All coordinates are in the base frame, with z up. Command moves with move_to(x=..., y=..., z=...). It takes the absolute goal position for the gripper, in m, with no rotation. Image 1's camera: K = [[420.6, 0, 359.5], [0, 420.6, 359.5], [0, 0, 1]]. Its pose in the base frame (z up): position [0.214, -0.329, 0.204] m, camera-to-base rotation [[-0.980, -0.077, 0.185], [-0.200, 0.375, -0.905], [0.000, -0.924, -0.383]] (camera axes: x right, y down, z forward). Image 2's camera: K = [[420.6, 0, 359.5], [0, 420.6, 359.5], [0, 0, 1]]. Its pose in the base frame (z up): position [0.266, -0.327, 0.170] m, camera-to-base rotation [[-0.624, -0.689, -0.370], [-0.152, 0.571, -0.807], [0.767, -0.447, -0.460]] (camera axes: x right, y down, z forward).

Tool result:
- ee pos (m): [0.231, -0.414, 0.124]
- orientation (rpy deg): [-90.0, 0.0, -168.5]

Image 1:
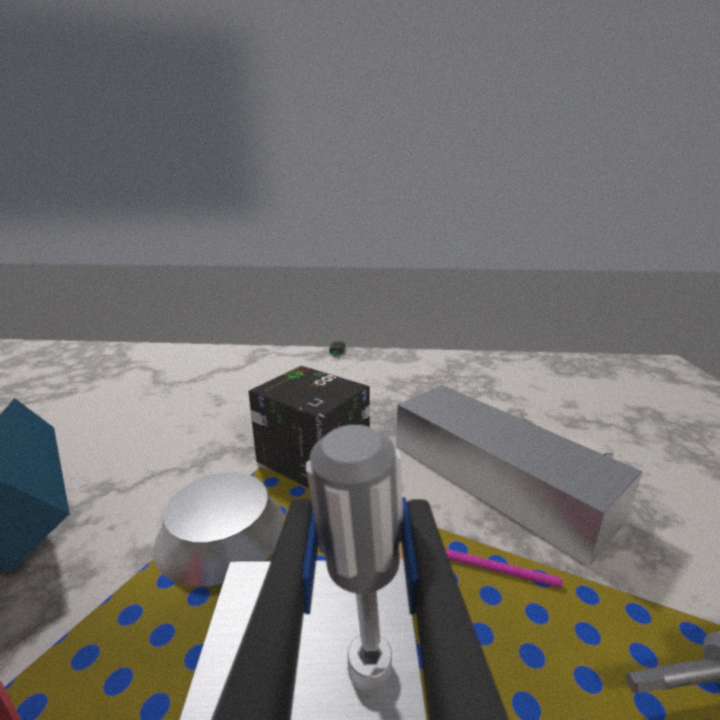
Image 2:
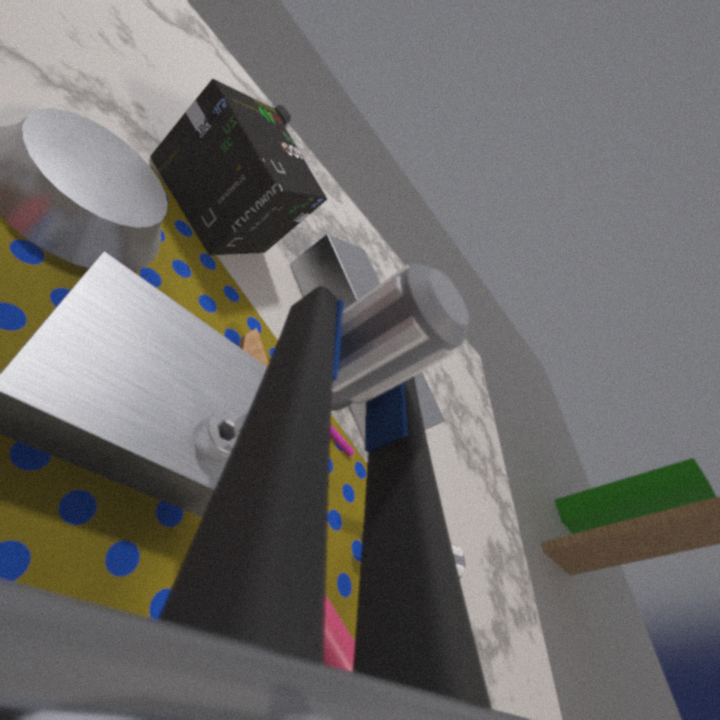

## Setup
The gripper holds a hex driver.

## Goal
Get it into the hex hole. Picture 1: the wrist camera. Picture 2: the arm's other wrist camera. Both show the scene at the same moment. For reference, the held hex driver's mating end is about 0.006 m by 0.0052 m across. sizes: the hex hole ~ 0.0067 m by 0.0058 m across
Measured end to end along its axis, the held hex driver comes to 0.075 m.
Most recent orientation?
[-90.0, 0.0, -168.5]

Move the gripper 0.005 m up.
move_to(x=0.231, y=-0.414, z=0.129)
